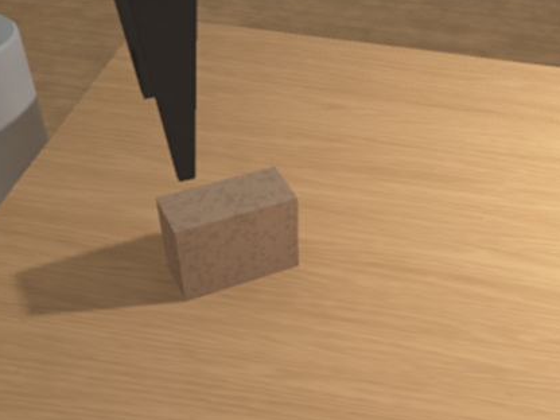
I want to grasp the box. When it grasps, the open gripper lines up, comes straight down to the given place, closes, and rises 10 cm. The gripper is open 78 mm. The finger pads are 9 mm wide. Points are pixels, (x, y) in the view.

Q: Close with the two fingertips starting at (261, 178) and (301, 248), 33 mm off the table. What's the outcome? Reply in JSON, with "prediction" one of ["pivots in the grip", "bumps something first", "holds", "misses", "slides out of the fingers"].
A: {"prediction": "holds"}
